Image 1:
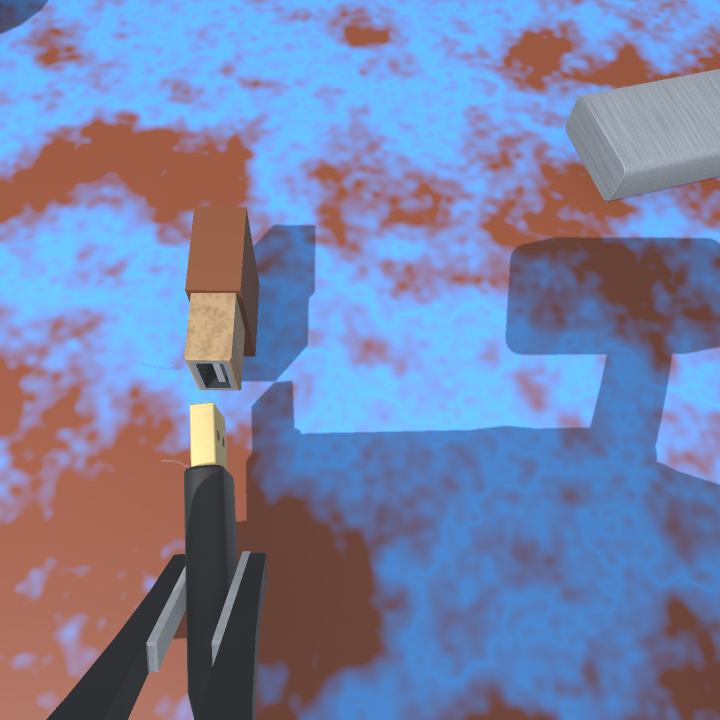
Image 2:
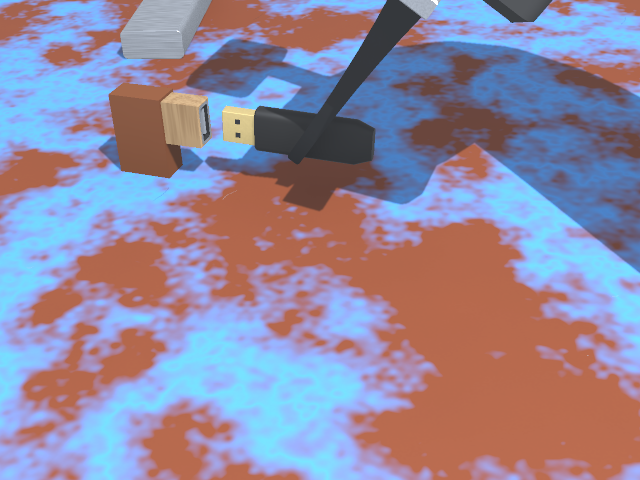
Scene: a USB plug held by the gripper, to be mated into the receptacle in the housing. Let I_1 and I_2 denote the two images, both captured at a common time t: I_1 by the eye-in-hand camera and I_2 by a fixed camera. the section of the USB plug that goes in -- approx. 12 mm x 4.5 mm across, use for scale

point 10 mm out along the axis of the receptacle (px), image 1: x=210, y=424
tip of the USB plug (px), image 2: x=224, y=123

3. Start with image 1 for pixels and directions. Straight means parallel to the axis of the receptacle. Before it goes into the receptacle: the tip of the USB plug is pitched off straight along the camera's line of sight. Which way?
Toward the lens

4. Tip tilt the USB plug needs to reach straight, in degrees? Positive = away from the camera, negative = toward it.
+3°
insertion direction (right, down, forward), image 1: [-0.02, -0.90, 0.43]
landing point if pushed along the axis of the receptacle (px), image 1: x=211, y=374

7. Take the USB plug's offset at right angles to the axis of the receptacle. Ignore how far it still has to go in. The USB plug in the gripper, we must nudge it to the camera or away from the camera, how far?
Away from the camera, 0.8 mm.

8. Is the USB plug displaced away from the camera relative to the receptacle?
No

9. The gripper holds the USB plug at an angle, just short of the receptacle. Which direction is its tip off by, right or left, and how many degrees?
Left, 6 degrees

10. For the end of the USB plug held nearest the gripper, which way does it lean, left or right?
right
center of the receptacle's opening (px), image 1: x=214, y=376
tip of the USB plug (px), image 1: x=208, y=411

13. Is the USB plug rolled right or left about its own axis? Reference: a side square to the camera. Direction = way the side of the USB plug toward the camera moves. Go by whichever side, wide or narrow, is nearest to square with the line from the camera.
left
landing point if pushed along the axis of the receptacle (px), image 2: x=204, y=120
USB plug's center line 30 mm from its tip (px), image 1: x=213, y=575
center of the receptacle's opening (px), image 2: x=205, y=122
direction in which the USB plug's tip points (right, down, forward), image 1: [-0.11, -0.93, 0.36]

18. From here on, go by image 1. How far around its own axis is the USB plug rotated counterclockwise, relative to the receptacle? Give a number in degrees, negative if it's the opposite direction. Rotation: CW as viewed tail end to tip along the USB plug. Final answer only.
2
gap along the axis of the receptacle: 7.8 mm
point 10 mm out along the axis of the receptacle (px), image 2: x=230, y=125

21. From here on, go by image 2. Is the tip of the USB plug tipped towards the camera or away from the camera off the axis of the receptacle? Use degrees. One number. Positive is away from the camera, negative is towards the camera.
-7

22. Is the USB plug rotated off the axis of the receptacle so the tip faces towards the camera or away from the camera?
towards
